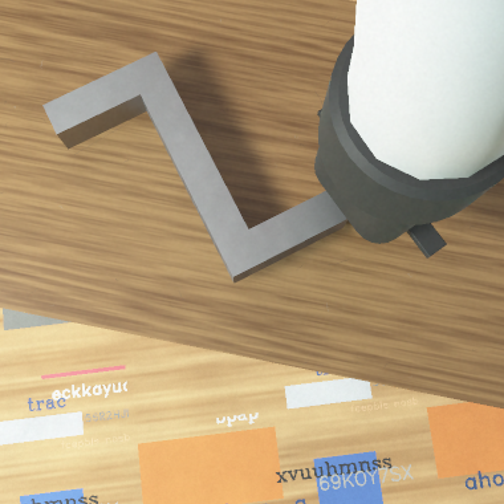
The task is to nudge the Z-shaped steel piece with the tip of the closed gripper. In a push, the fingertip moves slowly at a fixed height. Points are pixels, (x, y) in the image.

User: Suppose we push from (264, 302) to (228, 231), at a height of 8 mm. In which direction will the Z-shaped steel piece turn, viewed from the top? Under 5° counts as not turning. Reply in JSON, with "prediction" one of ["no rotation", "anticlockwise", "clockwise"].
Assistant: {"prediction": "no rotation"}

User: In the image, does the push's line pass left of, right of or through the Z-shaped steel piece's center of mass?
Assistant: Through it

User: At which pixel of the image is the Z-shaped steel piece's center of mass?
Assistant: (195, 167)

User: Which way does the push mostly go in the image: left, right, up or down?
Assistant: up
